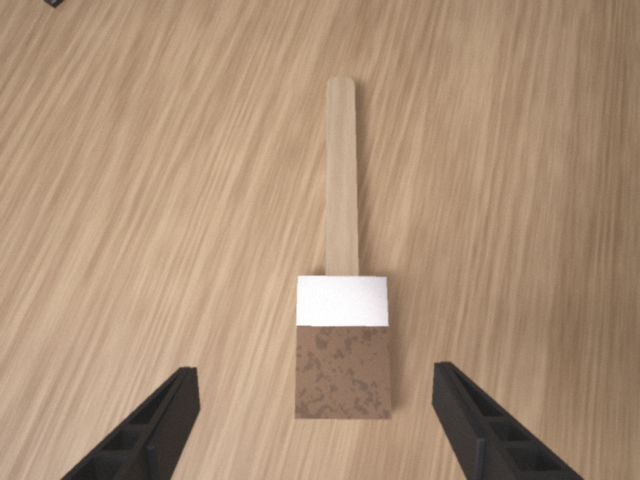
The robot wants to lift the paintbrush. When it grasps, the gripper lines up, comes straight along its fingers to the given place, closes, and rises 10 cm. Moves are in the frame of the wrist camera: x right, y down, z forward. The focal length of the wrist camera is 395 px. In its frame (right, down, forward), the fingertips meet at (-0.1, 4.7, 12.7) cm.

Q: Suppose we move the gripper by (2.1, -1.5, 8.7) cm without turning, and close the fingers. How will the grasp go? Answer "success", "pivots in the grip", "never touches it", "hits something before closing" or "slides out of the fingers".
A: success

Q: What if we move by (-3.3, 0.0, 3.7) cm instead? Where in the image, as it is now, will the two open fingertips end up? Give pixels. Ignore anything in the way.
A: (147, 354) and (327, 350)

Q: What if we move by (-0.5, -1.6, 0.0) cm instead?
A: (182, 339) and (415, 334)
